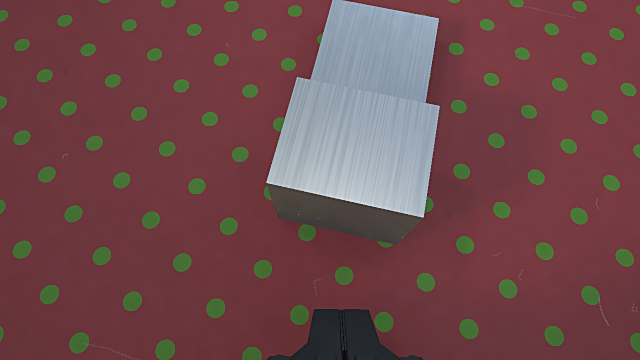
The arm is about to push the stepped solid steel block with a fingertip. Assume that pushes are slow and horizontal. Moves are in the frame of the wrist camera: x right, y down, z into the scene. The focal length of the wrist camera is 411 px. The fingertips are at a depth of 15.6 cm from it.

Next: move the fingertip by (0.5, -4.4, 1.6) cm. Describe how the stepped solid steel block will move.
It slides along with almost no turn.

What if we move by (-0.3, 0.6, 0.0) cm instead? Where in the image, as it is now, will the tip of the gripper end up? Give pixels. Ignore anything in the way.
(332, 340)
